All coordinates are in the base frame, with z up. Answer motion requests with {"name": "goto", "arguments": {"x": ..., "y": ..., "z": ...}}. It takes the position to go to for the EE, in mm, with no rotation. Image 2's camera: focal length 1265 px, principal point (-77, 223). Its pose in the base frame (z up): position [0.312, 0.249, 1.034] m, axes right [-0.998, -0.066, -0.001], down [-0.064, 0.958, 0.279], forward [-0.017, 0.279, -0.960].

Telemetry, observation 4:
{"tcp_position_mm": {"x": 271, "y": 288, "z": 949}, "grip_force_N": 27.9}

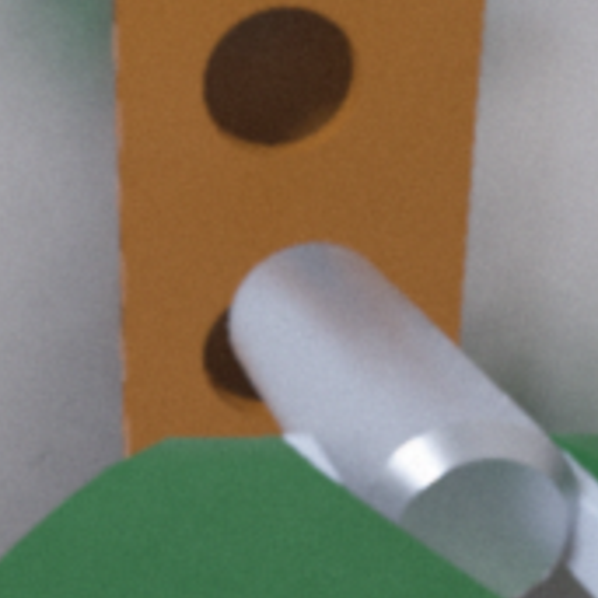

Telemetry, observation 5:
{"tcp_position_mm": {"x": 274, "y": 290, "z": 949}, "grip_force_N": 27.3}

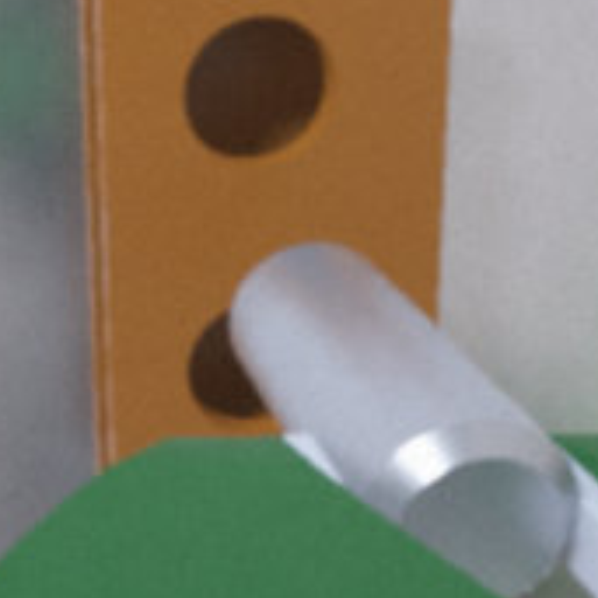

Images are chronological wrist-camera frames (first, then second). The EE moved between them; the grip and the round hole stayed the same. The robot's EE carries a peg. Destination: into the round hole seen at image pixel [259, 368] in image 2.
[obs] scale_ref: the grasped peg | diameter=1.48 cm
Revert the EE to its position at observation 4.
{"name": "goto", "arguments": {"x": 271, "y": 288, "z": 949}}

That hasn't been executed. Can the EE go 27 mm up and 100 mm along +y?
{"name": "goto", "arguments": {"x": 274, "y": 390, "z": 976}}
